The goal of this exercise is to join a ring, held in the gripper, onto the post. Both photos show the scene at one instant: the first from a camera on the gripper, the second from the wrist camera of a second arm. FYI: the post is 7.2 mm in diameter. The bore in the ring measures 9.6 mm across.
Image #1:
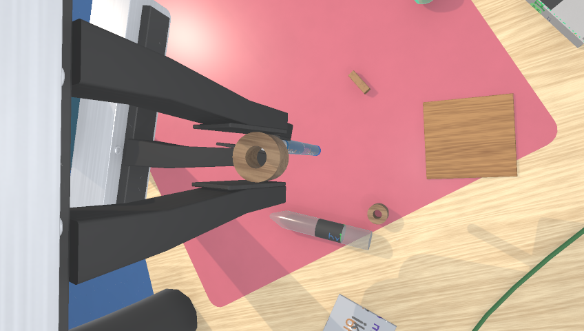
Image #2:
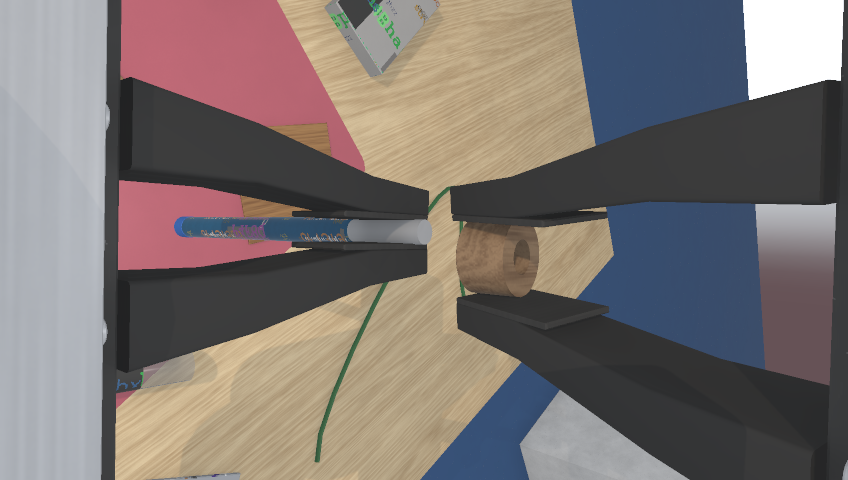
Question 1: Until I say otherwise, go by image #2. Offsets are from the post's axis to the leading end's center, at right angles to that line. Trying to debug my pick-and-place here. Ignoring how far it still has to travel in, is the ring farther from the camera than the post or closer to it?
Farther
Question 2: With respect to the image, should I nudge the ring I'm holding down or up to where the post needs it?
up
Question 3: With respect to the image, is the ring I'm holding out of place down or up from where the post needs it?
down
